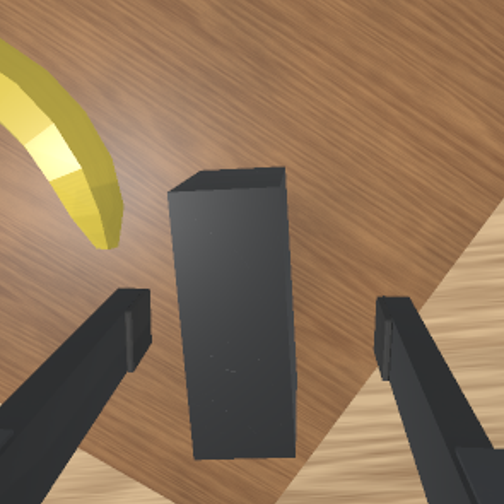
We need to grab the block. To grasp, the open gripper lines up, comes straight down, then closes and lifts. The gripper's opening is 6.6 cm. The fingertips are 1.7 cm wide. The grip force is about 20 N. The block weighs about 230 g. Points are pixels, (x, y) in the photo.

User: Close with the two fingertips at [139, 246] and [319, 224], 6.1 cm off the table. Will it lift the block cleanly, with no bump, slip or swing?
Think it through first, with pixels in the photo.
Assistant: Way in: clear.
Between the pads: nothing. They close 0.6 cm short of it.
Answer: No.
